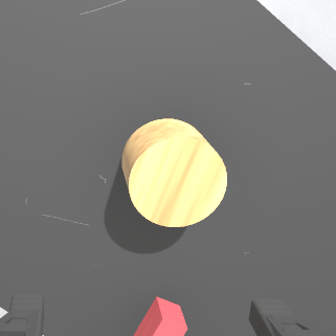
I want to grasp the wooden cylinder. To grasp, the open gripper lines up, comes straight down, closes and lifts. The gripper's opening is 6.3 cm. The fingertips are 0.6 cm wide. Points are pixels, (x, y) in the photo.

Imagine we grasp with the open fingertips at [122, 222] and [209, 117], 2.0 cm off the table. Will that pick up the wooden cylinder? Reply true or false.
true
